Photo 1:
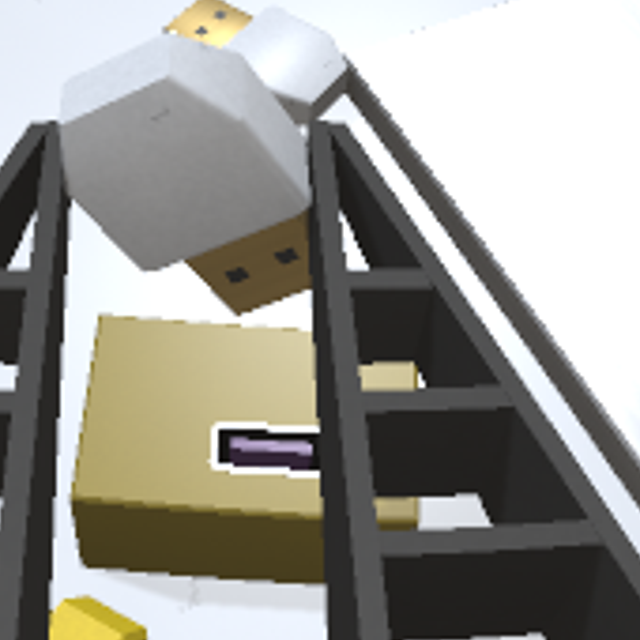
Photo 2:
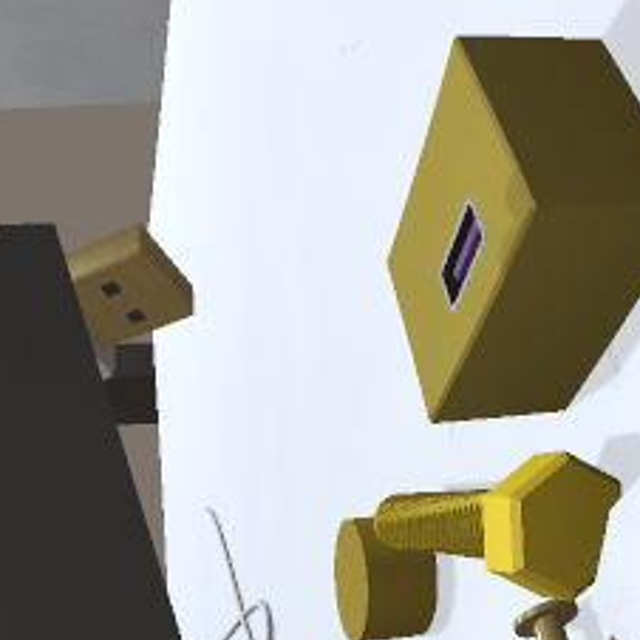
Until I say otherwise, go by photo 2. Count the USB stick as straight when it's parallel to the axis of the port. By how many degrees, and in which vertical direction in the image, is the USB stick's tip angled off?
19° up
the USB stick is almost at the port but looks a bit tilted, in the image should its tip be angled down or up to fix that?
its tip should be angled down.
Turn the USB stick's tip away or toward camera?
away
